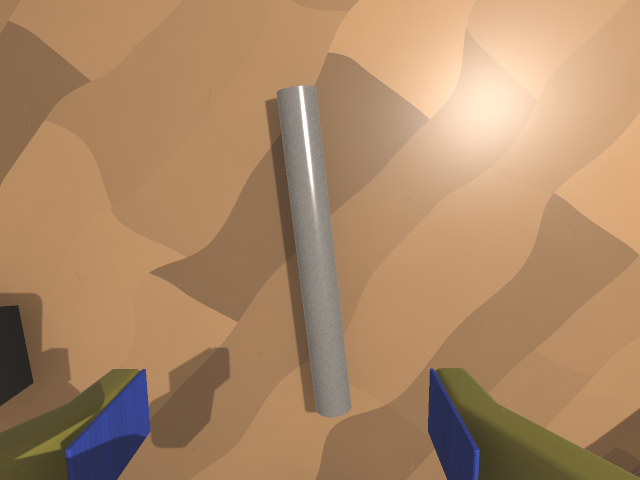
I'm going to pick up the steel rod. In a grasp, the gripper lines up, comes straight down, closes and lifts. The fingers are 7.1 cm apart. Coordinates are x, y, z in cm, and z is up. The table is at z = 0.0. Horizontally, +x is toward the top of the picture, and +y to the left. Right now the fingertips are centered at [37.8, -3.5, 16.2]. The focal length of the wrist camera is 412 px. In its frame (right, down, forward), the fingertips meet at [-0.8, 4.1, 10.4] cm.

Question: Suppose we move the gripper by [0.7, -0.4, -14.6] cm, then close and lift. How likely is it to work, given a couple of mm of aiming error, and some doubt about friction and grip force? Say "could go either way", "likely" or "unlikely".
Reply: could go either way

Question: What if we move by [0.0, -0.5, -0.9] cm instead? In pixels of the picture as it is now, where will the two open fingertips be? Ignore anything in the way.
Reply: [180, 381] and [438, 380]

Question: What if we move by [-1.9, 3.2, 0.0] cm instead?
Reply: [30, 465] and [301, 465]

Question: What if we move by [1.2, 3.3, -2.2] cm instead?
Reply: [68, 325] and [301, 324]

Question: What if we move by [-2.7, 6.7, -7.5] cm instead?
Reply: [74, 366] and [233, 366]
